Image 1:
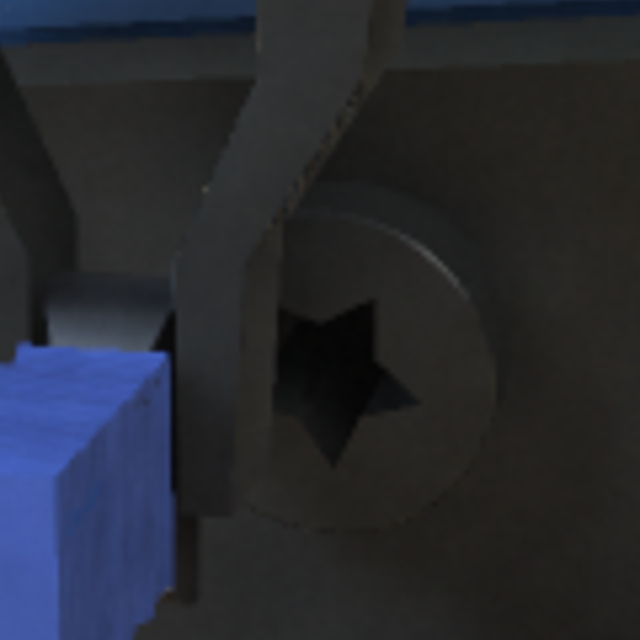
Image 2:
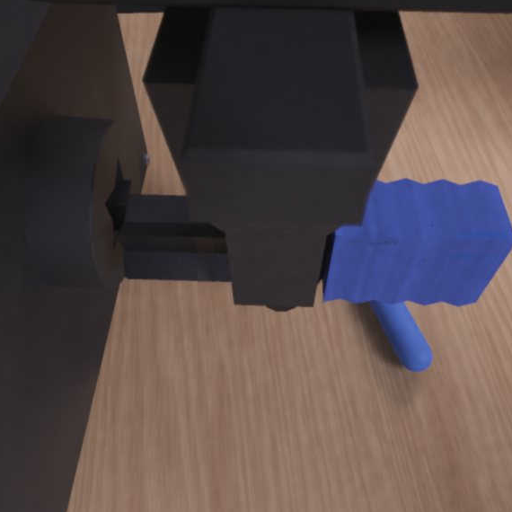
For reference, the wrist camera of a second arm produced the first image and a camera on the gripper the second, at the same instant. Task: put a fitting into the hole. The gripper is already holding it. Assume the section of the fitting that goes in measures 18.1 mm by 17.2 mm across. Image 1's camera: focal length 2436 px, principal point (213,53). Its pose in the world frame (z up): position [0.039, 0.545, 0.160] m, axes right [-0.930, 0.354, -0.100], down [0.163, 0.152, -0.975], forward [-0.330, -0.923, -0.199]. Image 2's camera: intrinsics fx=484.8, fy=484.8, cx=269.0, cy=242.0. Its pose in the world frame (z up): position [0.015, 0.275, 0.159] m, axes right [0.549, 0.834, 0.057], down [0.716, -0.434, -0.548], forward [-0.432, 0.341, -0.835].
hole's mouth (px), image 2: (120,205)
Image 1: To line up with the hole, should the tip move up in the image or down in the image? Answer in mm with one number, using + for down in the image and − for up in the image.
4.5
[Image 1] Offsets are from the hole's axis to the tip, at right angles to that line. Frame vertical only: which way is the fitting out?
Toward the top
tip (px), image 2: (129,236)
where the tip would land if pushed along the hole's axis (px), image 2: (102,235)
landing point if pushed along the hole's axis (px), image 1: (217,330)
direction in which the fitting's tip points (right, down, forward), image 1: [0.25, -0.17, 0.95]
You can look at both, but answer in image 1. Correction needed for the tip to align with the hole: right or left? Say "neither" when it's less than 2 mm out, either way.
right
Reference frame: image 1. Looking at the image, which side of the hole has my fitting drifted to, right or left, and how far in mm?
Left, 13.2 mm
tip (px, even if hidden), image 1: (204,347)
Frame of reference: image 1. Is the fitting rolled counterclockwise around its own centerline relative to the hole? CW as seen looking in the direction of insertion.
no
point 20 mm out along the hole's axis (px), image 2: (203,210)
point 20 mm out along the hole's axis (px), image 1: (287,437)
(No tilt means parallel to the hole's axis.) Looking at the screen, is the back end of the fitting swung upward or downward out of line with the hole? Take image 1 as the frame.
upward
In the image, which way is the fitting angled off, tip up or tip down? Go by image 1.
Tip down
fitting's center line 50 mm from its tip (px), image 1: (75,491)
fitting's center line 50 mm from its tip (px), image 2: (359,243)
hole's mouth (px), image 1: (324,375)
